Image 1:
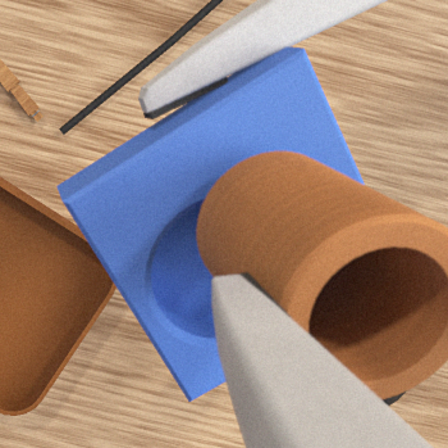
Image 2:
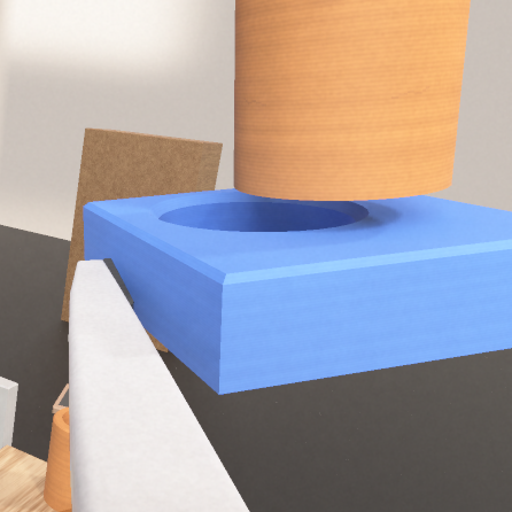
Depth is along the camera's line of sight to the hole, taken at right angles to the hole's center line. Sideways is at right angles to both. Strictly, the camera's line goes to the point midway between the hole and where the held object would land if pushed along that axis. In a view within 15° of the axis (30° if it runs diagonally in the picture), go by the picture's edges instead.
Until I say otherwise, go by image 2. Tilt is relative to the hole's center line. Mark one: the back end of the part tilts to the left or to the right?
left
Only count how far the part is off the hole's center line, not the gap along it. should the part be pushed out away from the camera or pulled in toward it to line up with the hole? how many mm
pushed out away from the camera, 6.5 mm
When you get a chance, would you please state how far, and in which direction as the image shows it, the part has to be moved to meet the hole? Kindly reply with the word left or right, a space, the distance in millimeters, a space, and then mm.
left 14.3 mm
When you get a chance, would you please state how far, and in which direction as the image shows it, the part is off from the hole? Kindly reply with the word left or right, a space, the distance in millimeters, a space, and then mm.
right 14.3 mm
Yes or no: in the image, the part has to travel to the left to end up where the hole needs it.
Yes
